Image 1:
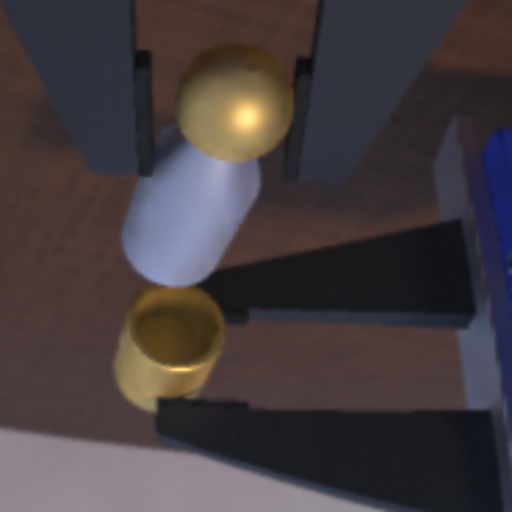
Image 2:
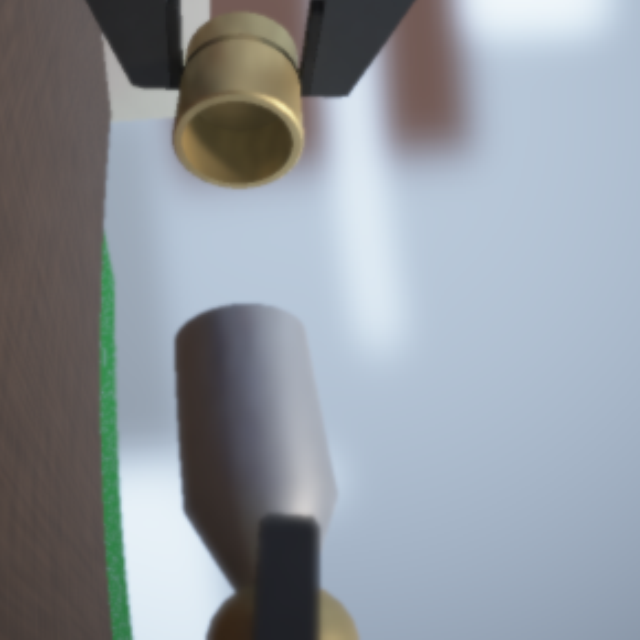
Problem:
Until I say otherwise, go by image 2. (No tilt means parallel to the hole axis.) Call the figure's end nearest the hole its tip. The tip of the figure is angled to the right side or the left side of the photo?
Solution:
It is angled to the left side.
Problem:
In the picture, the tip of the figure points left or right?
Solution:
left
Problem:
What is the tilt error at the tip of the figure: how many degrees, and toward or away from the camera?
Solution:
2° away from the camera
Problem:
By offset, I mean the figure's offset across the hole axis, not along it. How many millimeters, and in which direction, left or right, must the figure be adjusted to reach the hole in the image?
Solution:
1.1 mm, left
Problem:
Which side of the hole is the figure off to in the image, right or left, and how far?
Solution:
Right, 1.1 mm
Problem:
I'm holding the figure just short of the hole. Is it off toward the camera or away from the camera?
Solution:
It's off away from the camera.
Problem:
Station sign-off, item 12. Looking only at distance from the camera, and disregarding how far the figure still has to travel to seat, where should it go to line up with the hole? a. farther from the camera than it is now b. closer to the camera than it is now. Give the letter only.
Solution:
b
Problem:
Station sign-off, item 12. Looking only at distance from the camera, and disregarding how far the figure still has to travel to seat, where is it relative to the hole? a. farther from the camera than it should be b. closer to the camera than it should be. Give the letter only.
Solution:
a
